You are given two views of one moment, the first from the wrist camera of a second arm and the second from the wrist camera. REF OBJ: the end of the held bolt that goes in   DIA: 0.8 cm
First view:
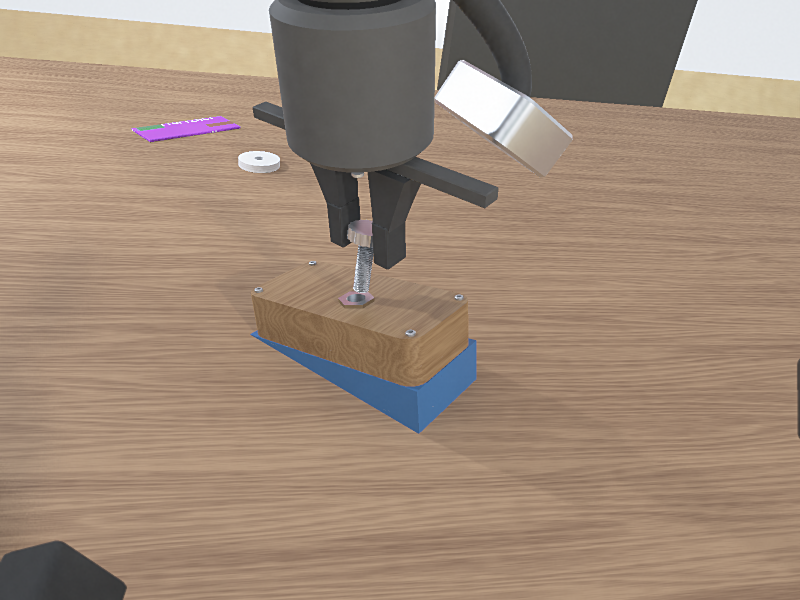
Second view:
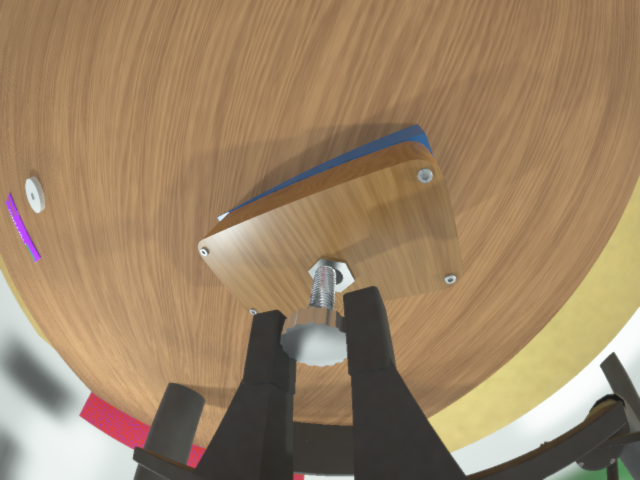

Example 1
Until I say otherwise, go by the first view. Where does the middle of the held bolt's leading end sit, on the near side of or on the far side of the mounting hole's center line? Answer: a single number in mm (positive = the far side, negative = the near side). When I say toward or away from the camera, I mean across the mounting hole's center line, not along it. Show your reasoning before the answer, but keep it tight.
The first view: leading end at [361, 289], mounting hole at [356, 297]
The second view: leading end at [325, 274], mounting hole at [331, 276]
Let g be the gap along the axis, d the offset away from the first view's camera, and s the offset to the right in the first view
s ≈ 2.8 mm
In the first view it looks 3.9 mm out along the axis: 0.91 g + 0.42 d = 3.9
In the second view it looks -2.3 mm across the axis (right is positive): -0.98 d + 0.2 s = -2.3
Solving: g = 2.9 mm, d = 2.9 mm
Answer: 2.9
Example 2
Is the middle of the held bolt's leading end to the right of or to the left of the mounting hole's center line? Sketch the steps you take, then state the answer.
Leading end at [361, 289], mounting hole at [356, 297]
Gap along the axis ≈ 3.0 mm
Pushed straight in, it lands at [361, 294]
Its miss has a component of 5.7 px right
Scale that way ≈ 2.03 px/mm
Offset = 5.7 / 2.03 = 2.8 mm
Answer: Right
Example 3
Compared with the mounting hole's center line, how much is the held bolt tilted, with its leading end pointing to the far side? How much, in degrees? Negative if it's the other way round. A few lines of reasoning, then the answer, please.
If it were straight, the held bolt would be seen about 66° from end-on
It's seen about 62° from end-on
Its rear end leans 66 - 62 = 4° to the near side, so its leading end points to the far side
Answer: 4
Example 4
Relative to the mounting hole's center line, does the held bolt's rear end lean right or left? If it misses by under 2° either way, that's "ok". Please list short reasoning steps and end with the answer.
Leading end at [361, 289]
30 mm back along its center line: [367, 233]
If it were straight, that would be at [355, 231]
The difference has a component of 11.9 px right
At about 2.12 px/mm, that's 11.9 / 2.12 = 5.6 mm
Its rear end leans asin(5.6 / 30) = 11° that way, so its leading end points left
Answer: Right
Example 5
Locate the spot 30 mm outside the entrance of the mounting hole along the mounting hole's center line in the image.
[350, 240]
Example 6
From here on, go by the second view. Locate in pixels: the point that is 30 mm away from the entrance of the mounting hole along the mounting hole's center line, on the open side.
[310, 343]
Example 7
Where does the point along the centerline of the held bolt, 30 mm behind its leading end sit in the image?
[317, 337]
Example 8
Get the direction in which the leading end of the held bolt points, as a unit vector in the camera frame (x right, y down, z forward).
[0.09, -0.47, 0.88]
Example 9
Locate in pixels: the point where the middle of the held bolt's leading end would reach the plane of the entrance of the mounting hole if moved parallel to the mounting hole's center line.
[327, 268]
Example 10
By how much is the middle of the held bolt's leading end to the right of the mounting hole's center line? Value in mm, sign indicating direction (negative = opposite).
-2.3
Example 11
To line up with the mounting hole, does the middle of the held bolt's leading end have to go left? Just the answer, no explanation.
No
